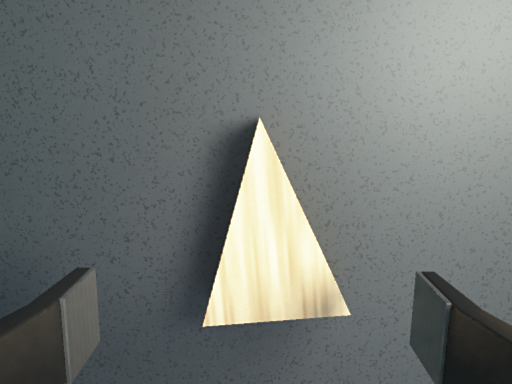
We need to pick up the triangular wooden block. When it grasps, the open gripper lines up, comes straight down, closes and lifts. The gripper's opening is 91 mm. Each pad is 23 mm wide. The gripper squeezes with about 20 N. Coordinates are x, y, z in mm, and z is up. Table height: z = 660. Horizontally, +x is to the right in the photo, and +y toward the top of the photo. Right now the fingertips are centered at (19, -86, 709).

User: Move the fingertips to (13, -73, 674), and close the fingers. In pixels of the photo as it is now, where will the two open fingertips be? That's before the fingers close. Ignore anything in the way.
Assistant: (115, 228) and (365, 231)

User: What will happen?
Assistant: It's held firmly, and lifts cleanly.
